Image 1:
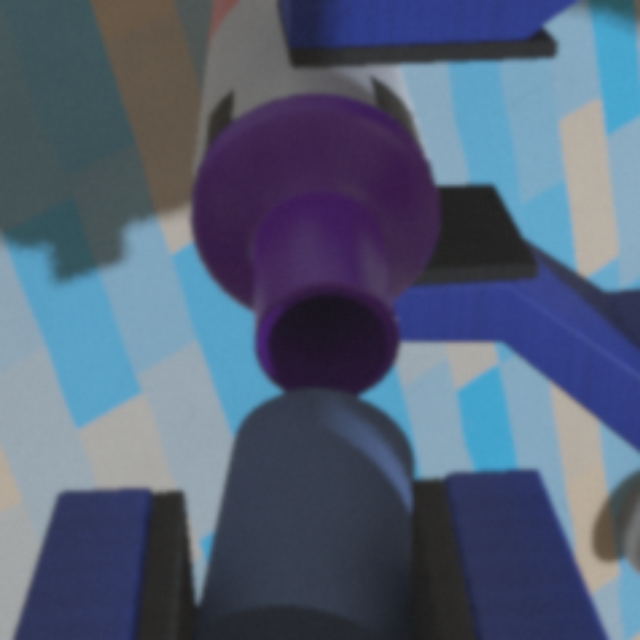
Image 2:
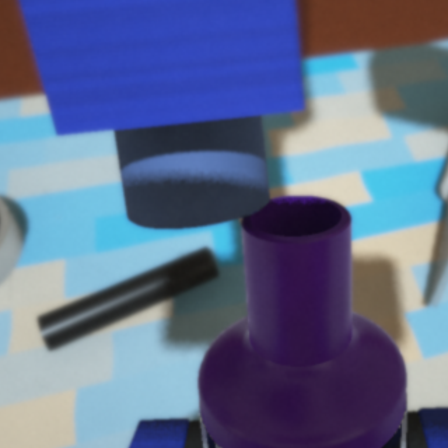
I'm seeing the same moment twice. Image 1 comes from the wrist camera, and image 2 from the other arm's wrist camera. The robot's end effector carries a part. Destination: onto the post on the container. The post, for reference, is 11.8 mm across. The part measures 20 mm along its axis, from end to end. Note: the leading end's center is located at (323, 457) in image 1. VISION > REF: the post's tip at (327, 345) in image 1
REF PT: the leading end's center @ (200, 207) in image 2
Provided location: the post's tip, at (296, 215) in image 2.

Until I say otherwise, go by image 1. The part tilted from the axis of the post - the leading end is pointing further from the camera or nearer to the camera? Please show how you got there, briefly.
Leading end at (323, 457)
10 mm back along its center line: (312, 560)
If it were straight, that would be at (331, 555)
The difference has a component of 4.5 px further from the camera
At about 10.31 px/mm, that's 4.5 / 10.31 = 0.4 mm
Its rear end leans asin(0.4 / 10) = 2° that way, so its leading end points nearer to the camera
So: nearer

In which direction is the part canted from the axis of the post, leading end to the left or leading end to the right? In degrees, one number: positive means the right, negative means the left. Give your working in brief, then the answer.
Leading end at (323, 457)
10 mm back along its center line: (312, 560)
If it were straight, that would be at (331, 555)
The difference has a component of 19.3 px to the left
At about 13.58 px/mm, that's 19.3 / 13.58 = 1.4 mm
Its rear end leans asin(1.4 / 10) = 8° that way, so its leading end points to the right
So: +8

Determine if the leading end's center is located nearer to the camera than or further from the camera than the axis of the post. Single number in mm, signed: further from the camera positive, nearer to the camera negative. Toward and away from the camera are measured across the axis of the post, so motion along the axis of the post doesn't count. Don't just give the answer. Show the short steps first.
Image 1: leading end at (323, 457), post at (327, 345)
Image 2: leading end at (200, 207), post at (296, 215)
Let g be the gap along the axis, d the offset away from image 1's camera, and s the offset to the right in image 1
s ≈ -1.1 mm
In image 1 it looks 8.8 mm out along the axis: 0.6 g + 0.8 d + 0.01 s = 8.8
In image 2 it looks 1.3 mm out along the axis: 0.91 g - 0.03 d - 0.42 s = 1.3
Solving: g = 1.3 mm, d = 10.1 mm
So: +10.1
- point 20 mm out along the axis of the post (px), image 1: (346, 545)
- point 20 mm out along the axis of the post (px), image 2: (289, 24)
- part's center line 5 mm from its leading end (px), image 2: (194, 161)
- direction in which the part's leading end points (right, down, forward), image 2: [0.09, 0.98, 0.18]
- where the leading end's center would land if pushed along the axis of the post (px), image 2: (201, 217)
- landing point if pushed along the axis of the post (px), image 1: (322, 446)
